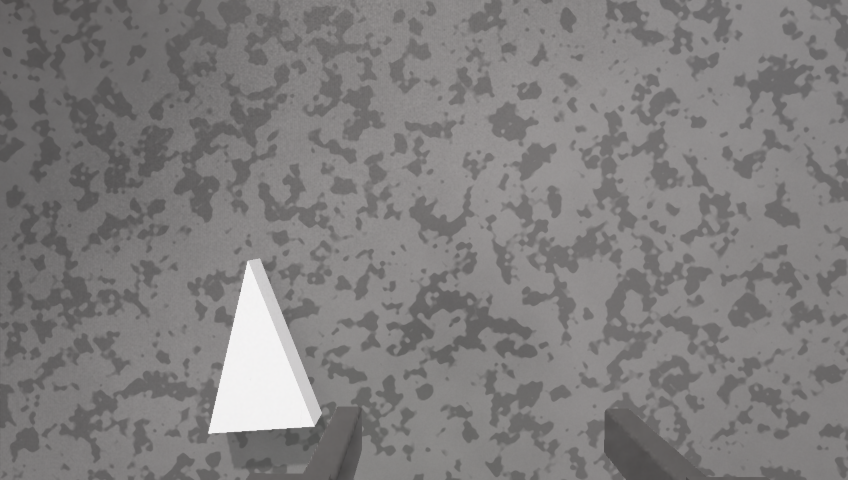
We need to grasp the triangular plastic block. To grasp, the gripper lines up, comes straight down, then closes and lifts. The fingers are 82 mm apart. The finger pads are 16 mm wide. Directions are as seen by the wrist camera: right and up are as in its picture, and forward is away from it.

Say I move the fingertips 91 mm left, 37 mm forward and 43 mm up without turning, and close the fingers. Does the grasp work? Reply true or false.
true

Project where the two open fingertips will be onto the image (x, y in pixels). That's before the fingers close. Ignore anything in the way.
(165, 288) and (355, 289)

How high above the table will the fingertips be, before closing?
6 mm
